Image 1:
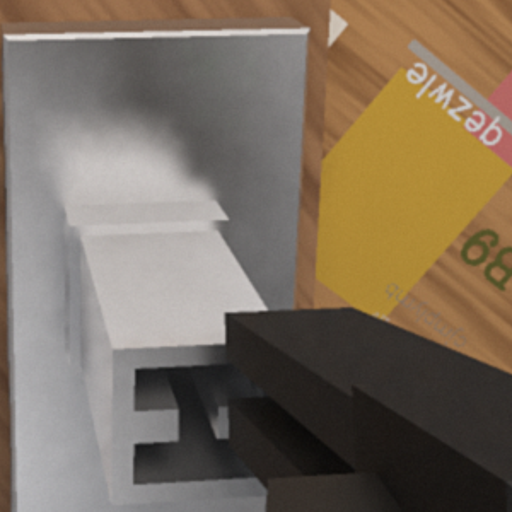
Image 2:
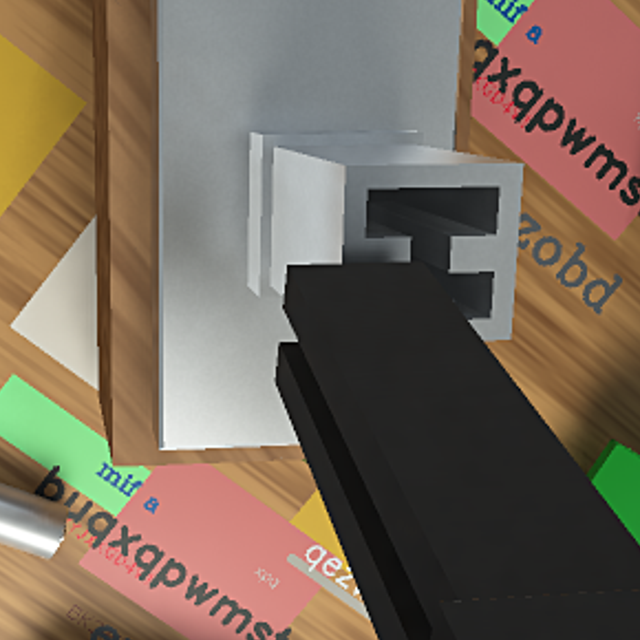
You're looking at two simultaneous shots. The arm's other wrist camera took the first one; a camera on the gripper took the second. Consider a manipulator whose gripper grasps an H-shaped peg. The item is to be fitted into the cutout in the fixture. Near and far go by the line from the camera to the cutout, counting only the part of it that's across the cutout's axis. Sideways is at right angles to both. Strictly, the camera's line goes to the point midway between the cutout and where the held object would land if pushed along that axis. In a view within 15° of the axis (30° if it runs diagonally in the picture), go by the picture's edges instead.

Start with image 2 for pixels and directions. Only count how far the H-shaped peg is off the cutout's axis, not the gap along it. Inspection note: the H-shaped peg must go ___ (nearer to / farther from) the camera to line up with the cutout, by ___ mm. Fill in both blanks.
Farther from, 6 mm

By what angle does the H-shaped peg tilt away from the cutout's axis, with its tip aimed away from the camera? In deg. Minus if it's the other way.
-9

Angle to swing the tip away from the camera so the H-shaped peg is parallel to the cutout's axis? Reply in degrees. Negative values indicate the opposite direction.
9

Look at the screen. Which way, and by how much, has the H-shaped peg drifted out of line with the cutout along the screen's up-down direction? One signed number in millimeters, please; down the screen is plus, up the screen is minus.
+14 mm

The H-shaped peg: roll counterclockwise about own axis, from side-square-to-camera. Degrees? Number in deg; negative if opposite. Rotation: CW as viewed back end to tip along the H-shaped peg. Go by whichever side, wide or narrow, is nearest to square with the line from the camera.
-31

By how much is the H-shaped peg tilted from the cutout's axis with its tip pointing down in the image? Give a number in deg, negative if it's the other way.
-14
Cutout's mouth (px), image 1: (198, 424)
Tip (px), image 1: (291, 375)
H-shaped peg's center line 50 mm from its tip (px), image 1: (440, 484)
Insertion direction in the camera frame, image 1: [-0.09, -0.25, 0.96]
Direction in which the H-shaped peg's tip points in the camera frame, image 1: [-0.08, 0.05, 1.00]
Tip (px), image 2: (346, 323)
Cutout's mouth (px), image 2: (430, 255)
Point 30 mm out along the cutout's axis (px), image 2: (530, 299)
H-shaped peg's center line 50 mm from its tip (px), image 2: (494, 585)
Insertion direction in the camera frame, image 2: [-0.09, -0.21, 0.97]
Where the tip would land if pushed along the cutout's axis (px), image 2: (340, 318)
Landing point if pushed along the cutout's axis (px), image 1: (285, 365)

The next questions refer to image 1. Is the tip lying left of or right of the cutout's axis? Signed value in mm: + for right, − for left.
15

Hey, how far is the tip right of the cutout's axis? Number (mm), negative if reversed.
15
